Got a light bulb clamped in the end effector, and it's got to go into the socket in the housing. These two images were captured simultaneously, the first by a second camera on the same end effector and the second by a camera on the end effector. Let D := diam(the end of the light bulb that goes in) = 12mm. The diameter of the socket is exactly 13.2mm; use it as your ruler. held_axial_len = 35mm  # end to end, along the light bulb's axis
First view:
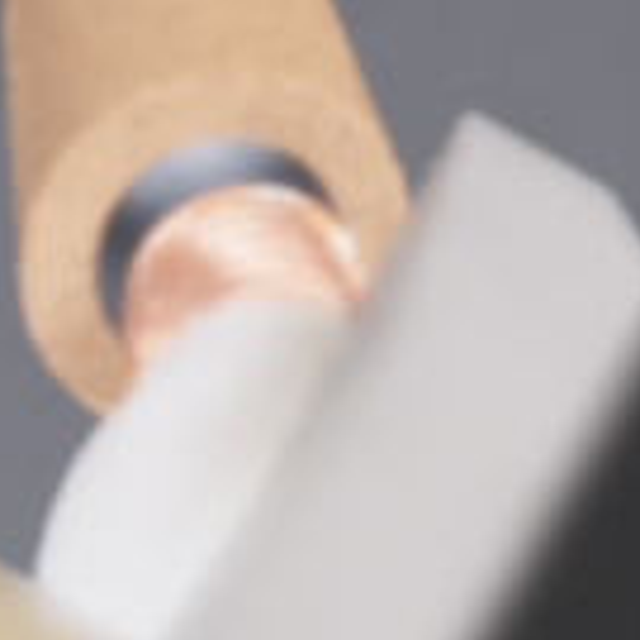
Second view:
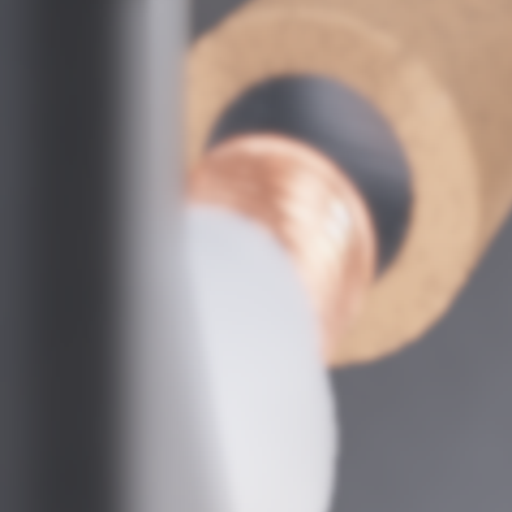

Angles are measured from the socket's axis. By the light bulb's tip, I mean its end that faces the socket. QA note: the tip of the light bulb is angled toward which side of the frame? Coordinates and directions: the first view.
Right
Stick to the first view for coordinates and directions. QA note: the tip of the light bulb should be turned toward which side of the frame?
Left
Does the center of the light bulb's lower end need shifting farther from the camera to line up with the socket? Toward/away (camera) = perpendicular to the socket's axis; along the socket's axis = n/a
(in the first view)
Yes
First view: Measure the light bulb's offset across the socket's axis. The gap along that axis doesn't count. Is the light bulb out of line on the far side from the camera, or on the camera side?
On the camera side, 0.8 mm.
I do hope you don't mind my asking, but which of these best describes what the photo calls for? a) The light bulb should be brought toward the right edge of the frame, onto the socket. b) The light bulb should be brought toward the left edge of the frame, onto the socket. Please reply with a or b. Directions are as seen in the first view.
b
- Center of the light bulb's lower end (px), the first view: (244, 295)
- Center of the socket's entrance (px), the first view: (220, 258)
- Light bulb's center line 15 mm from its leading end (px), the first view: (269, 459)
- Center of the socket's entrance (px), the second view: (306, 186)
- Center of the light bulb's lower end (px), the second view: (271, 244)
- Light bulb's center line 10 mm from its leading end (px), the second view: (214, 314)
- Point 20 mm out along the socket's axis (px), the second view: (177, 327)
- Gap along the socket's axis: 6.0 mm
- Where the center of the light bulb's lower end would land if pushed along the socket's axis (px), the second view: (306, 205)
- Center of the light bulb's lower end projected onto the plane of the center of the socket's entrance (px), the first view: (230, 240)
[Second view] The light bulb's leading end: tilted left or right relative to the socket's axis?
Left
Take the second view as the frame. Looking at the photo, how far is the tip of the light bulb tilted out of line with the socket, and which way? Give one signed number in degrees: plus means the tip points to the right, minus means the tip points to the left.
-2°
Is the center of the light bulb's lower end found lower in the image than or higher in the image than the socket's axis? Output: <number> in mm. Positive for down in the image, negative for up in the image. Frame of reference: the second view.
1.1
